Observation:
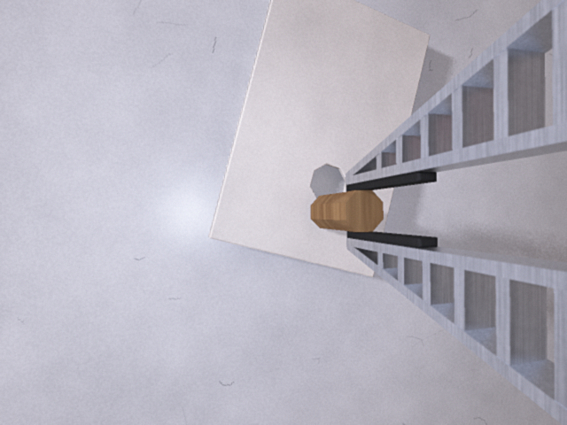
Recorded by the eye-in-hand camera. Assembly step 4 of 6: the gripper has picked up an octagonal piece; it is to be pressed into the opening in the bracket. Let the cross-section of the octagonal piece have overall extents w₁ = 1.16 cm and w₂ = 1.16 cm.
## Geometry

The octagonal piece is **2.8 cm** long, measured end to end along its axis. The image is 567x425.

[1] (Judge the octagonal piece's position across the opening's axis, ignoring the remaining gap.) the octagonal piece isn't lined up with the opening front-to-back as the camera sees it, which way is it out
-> forward, toward the camera

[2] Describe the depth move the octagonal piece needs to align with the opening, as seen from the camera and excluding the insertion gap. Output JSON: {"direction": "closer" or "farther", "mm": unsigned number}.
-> {"direction": "farther", "mm": 3}

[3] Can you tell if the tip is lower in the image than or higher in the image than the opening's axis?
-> lower
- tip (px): (325, 211)
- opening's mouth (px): (329, 183)
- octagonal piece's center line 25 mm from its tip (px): (359, 211)
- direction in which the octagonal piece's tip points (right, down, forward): [-0.25, -0.01, 0.97]
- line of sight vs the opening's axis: 23.6 degrees
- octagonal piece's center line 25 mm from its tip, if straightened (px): (359, 211)
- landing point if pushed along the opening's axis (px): (324, 211)
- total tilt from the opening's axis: 0.0 degrees
